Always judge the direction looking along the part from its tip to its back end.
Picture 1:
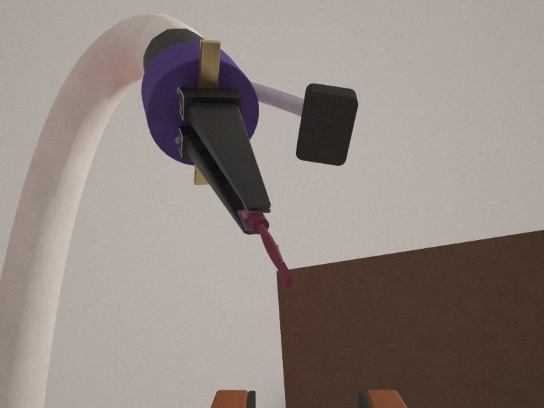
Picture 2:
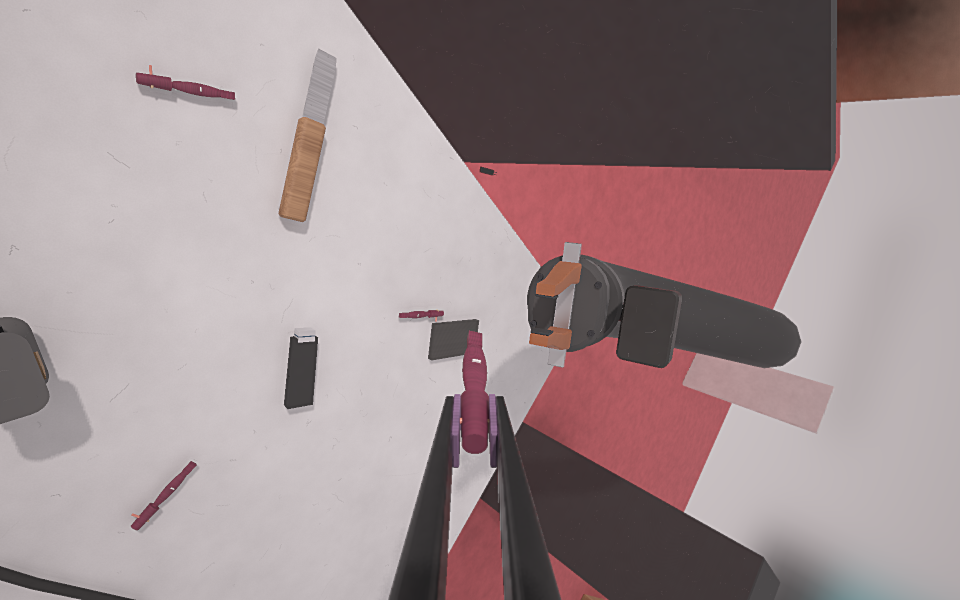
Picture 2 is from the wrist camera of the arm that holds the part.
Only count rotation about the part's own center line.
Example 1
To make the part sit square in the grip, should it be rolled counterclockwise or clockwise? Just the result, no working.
Clockwise
